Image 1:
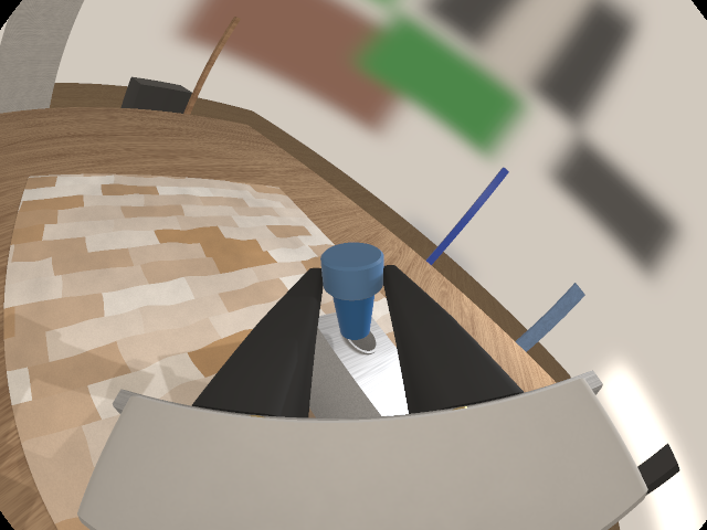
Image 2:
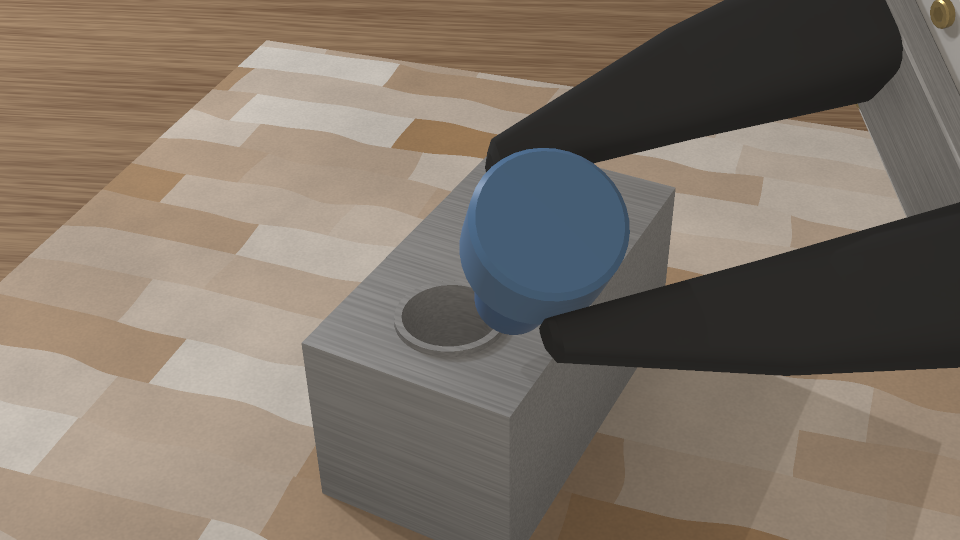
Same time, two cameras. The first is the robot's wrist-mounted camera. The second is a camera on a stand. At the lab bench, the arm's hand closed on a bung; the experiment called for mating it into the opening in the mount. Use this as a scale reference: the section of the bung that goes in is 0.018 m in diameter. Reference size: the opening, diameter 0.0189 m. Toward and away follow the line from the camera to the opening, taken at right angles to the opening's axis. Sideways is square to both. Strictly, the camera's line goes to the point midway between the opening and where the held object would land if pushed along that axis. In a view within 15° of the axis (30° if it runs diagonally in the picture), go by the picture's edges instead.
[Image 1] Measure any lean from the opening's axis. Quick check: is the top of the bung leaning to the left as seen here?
Yes.

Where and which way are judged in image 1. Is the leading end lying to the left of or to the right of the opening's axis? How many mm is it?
4.7 mm left

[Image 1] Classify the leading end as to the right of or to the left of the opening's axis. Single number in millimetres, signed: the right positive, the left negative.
-4.7

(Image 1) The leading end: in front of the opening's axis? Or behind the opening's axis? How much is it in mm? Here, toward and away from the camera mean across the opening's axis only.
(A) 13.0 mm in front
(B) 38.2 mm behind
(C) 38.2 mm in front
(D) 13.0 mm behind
A

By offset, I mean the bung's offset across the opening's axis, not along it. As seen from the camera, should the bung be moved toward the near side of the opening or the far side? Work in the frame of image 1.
far
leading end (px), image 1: (355, 329)
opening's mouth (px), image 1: (361, 336)
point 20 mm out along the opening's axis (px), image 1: (384, 312)
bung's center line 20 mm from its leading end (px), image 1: (353, 295)
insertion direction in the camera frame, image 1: [-0.55, 0.71, 0.44]
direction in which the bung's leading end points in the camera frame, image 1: [0.03, 0.88, 0.48]
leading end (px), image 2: (512, 298)
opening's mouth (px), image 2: (450, 314)
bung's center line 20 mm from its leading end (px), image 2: (529, 262)
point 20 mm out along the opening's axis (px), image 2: (447, 230)
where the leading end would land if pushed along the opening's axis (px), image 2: (512, 337)
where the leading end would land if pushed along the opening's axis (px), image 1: (344, 341)
